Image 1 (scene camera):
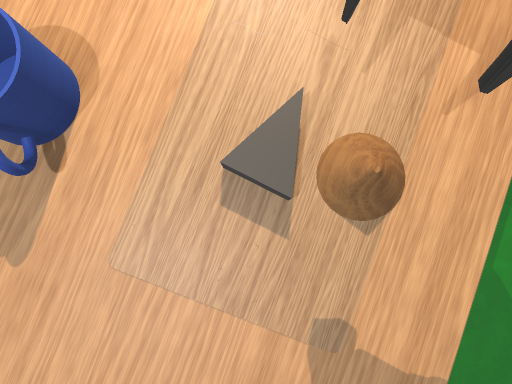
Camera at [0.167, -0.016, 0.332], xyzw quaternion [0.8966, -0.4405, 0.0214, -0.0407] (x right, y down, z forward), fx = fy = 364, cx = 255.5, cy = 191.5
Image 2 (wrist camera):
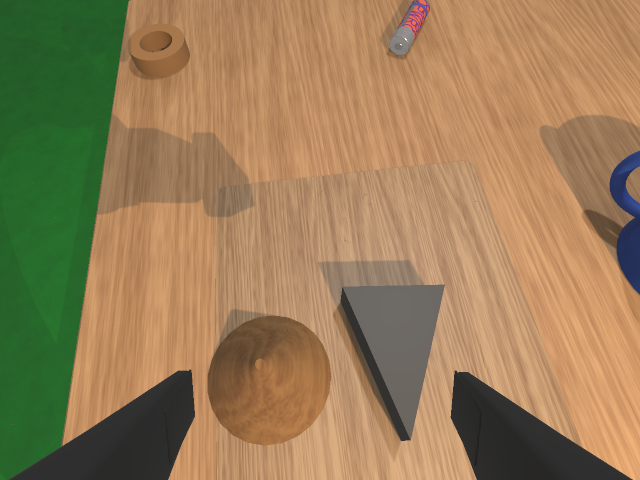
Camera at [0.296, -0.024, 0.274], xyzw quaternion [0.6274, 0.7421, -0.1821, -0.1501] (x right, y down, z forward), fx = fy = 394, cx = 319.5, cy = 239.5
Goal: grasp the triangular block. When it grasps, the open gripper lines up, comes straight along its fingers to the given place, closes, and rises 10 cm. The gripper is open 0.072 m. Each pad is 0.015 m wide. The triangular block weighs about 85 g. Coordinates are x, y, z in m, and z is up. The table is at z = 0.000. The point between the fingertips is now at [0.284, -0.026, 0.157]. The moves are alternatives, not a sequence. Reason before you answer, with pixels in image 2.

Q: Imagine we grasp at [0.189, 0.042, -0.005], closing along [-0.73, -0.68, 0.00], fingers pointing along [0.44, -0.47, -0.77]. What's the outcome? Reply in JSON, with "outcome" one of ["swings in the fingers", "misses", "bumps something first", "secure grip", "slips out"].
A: Open fingertips: [403, 262] and [468, 340]
Their height above the table: -0.005 m
Way in: a finger hits the table at [484, 328].
Answer: {"outcome": "bumps something first"}

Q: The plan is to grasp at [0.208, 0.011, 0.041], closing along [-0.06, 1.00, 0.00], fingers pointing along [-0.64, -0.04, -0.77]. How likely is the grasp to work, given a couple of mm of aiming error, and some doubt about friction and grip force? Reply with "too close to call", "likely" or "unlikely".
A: Open fingertips: [344, 291] and [461, 303]
Their height above the table: 0.041 m
Way in: clear.
Between the pads: nothing. They close 0.007 m short of it.
Answer: unlikely
